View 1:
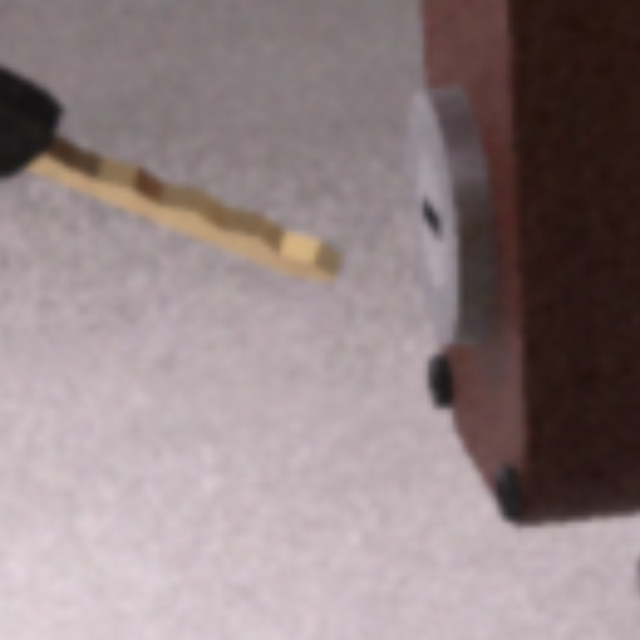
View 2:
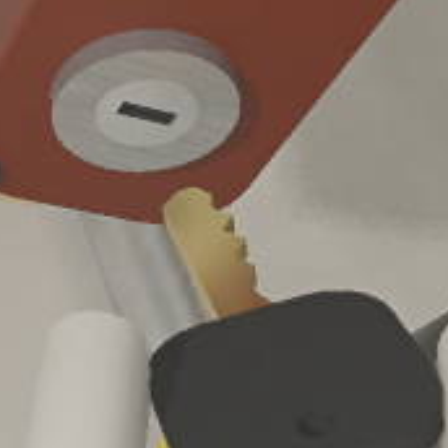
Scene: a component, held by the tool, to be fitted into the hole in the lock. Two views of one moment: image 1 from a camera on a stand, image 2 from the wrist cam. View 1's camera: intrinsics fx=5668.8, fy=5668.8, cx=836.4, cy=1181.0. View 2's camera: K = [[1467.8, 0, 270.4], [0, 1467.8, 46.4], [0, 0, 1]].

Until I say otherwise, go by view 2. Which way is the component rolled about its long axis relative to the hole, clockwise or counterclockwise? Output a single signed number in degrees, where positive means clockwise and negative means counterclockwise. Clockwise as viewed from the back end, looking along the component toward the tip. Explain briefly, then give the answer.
Across its tip, its midline runs from (178, 199) to (195, 194)
Matched to the hole, that would run from (179, 195) to (195, 198)
So it's rolled about 30° counterclockwise
Final answer: -30
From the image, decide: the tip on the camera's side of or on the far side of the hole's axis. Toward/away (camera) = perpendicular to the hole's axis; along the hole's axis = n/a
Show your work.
View 2: tip at (187, 197), hole at (146, 113)
View 1: tip at (335, 268), hole at (432, 218)
Let g be the gap along the axis, d the offset away from view 2's camera, and s the offset to the right in view 2
s ≈ 4.1 mm
In view 2 it looks 11.4 mm out along the axis: 0.77 g + 0.64 d - 0.01 s = 11.4
In view 1 it looks 3.9 mm across the axis (down is positive): 0.98 d - 0.18 s = 3.9
Solving: g = 10.9 mm, d = 4.7 mm
Final answer: far side
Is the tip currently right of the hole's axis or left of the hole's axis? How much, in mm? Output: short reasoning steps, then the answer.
Tip at (187, 197), hole at (146, 113)
Gap along the axis ≈ 10.9 mm
Pushed straight in, it lands at (179, 132)
Its miss has a component of 30.8 px right
Scale that way ≈ 7.43 px/mm
Offset = 30.8 / 7.43 = 4.1 mm
Final answer: right, 4.1 mm
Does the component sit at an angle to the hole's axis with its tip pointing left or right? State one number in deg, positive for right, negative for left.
-11
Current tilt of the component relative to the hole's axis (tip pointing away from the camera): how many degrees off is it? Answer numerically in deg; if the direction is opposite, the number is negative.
25
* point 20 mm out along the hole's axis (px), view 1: (232, 237)
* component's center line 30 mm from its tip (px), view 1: (51, 153)
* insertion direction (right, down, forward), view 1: [0.97, -0.13, 0.22]
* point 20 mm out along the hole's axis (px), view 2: (158, 236)
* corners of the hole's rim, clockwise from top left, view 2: (123, 101), (178, 114), (169, 125), (115, 113)
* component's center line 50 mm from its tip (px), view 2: (306, 416)
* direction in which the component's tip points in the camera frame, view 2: [-0.29, -0.35, 0.89]
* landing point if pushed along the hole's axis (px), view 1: (445, 258)
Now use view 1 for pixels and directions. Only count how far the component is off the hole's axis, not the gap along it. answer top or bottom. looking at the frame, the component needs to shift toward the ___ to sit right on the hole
top
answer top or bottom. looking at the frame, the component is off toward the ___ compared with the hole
bottom
